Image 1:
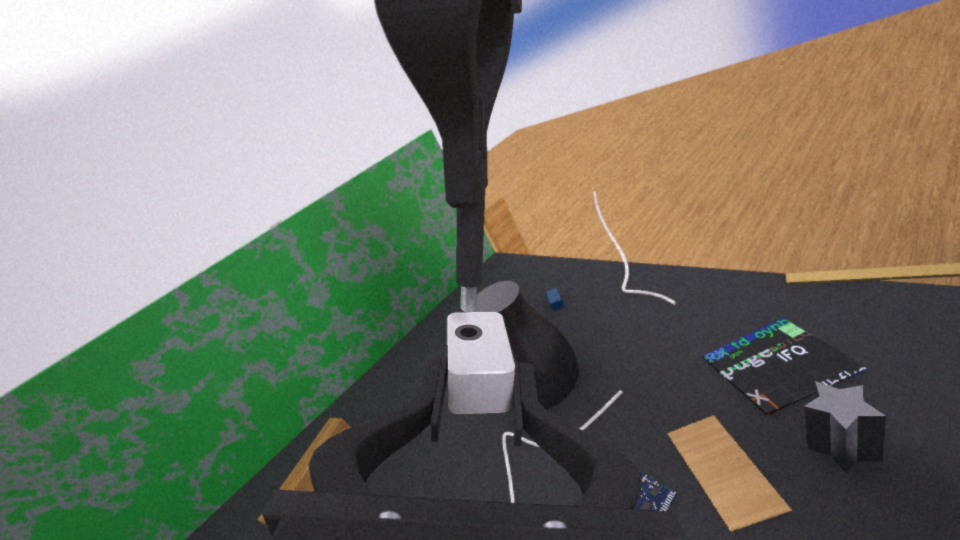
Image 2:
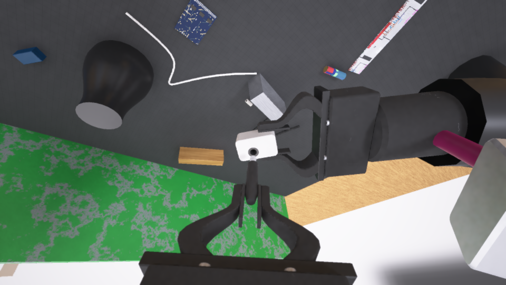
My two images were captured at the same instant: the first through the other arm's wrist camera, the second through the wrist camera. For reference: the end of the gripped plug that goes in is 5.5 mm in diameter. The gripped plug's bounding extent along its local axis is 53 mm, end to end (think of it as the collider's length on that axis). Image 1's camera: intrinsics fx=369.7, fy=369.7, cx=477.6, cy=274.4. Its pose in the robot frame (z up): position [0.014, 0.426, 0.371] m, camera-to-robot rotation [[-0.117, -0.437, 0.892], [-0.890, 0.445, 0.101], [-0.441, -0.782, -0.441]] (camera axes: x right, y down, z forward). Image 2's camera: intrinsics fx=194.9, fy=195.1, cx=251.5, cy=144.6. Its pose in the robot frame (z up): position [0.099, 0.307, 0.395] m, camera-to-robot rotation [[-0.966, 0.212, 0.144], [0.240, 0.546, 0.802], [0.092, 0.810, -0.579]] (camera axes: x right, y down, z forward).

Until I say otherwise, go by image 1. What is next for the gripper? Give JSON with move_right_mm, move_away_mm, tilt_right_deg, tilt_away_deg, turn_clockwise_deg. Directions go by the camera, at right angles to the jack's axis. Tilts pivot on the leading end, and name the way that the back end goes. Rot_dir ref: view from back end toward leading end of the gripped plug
{"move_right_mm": 0.2, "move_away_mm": 0.0, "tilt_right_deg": 0, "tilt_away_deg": 0, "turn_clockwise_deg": 0}
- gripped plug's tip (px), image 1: (468, 309)
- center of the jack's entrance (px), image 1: (468, 332)
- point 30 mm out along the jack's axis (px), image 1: (470, 255)
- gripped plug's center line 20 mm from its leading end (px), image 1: (469, 256)
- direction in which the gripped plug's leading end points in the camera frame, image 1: [-0.03, 0.90, 0.44]
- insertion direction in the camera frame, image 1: [-0.03, 0.90, 0.44]
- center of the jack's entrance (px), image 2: (253, 152)
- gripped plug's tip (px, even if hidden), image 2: (253, 157)
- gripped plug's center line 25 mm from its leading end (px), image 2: (252, 175)
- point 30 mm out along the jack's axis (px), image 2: (252, 171)
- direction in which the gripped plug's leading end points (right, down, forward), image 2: [0.03, -0.46, 0.89]
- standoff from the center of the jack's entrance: 9.5 mm
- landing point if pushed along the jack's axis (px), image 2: (253, 152)
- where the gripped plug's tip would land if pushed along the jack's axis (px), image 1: (468, 332)
